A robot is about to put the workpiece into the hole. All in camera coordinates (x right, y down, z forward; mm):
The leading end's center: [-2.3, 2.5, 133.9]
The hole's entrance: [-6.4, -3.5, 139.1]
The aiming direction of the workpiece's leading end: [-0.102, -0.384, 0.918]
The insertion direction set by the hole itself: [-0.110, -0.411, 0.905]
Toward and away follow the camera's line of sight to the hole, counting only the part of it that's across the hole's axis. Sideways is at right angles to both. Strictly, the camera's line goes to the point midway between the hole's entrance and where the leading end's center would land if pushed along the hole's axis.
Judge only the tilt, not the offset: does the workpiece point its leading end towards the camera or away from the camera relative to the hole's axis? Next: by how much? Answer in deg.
2 degrees away
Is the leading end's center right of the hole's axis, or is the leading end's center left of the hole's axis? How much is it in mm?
2.6 mm right
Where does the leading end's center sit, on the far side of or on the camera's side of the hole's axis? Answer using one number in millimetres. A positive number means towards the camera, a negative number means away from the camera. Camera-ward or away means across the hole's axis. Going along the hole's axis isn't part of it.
-3.8
